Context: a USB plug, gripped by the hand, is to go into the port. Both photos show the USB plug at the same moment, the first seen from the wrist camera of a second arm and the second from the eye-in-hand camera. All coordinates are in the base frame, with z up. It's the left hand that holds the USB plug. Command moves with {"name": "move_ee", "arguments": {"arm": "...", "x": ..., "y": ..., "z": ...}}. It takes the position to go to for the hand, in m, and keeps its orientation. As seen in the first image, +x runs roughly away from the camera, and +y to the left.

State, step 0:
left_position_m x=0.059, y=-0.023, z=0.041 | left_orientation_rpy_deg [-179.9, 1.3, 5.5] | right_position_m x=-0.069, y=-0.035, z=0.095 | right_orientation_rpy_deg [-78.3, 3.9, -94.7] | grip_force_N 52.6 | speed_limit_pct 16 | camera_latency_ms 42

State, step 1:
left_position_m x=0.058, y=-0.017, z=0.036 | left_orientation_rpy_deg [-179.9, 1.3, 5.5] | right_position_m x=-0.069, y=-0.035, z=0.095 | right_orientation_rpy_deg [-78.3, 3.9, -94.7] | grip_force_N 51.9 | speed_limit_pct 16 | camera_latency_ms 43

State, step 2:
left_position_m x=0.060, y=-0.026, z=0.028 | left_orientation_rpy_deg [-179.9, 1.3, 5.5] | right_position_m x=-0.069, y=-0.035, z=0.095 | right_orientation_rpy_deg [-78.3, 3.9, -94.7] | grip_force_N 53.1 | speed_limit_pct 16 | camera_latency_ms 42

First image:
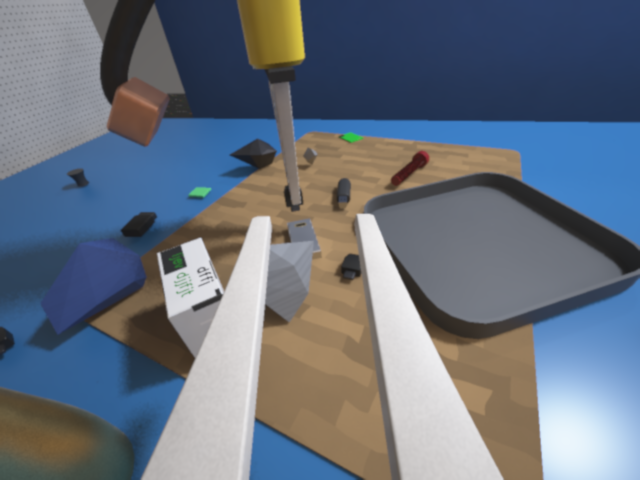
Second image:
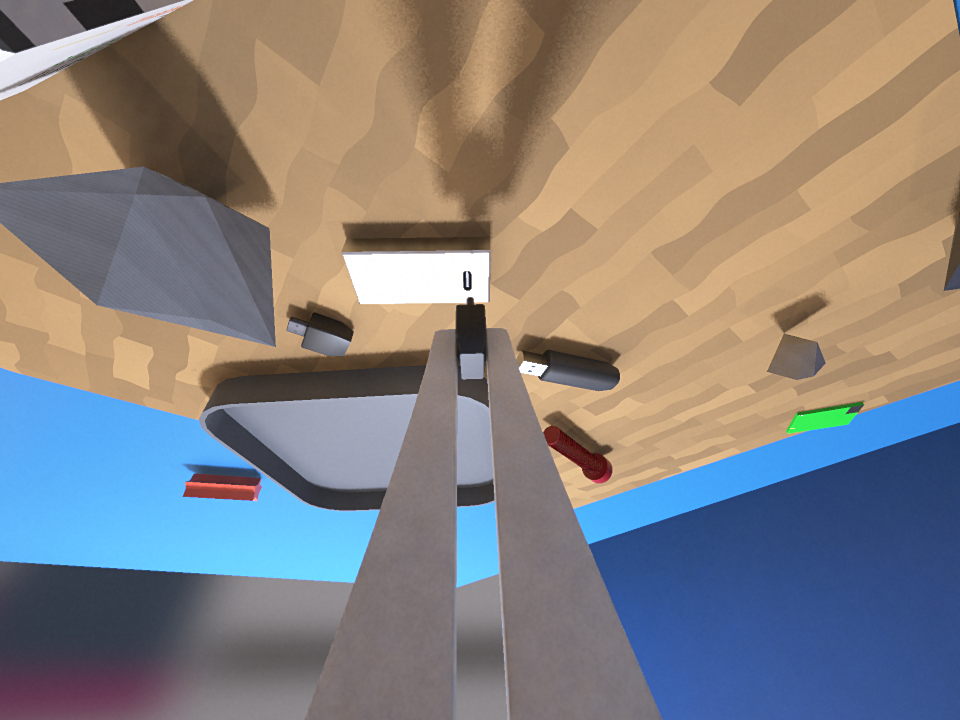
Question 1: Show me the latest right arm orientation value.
[-78.3, 3.9, -94.7]
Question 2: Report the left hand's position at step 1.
x=0.058, y=-0.017, z=0.036
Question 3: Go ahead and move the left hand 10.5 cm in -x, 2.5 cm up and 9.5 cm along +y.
{"name": "move_ee", "arguments": {"arm": "left", "x": -0.045, "y": 0.069, "z": 0.053}}
